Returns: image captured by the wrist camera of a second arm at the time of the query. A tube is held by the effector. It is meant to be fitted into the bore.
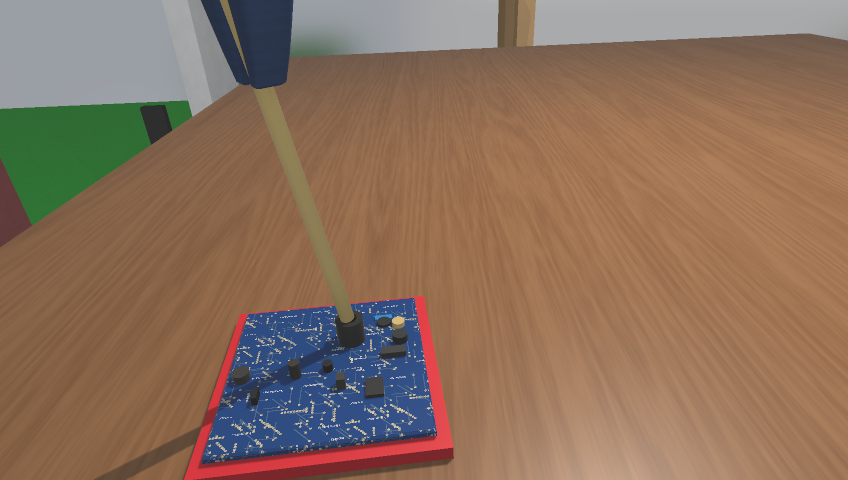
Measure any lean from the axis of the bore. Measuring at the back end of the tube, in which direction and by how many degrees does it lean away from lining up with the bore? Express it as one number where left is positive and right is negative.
+9°
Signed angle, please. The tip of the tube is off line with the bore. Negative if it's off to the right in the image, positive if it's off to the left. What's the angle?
-9°
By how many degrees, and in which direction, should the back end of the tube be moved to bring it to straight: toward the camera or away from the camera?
6°, away from the camera
